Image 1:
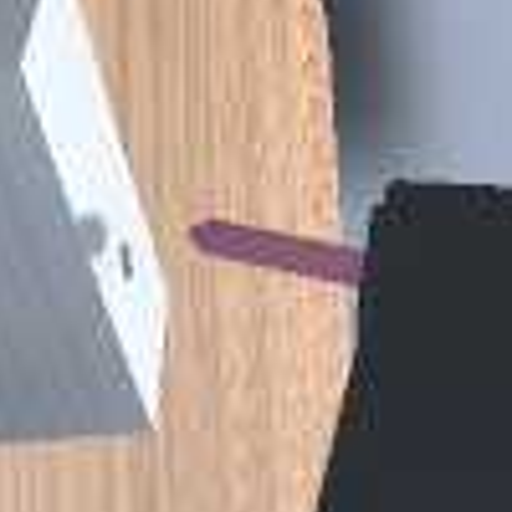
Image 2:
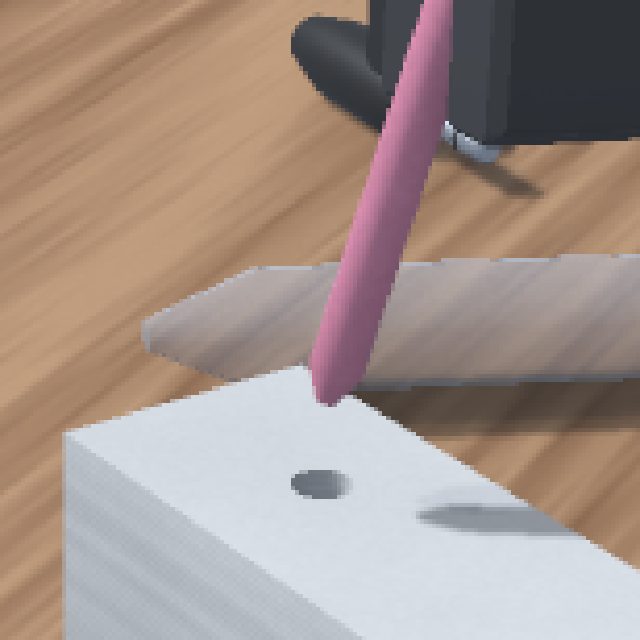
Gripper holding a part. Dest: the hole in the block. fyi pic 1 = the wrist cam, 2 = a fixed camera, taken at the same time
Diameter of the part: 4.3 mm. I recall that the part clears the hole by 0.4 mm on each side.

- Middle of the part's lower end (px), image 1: (191, 232)
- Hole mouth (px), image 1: (126, 261)
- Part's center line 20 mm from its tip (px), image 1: (349, 266)
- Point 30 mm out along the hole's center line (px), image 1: (376, 236)
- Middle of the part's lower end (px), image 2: (325, 403)
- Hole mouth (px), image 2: (321, 483)
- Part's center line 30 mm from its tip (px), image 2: (445, 27)
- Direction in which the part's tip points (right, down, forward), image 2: [-0.29, 0.93, 0.20]
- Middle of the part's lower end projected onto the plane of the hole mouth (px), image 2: (321, 499)
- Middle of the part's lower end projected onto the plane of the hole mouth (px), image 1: (123, 239)
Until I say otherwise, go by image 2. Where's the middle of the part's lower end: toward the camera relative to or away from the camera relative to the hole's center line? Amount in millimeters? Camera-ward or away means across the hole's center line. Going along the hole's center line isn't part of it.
Toward, 3 mm
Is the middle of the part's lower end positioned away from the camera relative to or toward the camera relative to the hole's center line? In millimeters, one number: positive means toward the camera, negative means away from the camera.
3
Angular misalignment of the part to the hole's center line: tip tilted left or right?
Left
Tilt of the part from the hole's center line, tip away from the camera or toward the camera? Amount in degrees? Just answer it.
Toward, 15°
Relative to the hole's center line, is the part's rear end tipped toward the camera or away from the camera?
Away
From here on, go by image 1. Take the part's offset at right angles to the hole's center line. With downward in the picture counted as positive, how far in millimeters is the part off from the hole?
-3 mm
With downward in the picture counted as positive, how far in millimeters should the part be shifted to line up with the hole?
+3 mm
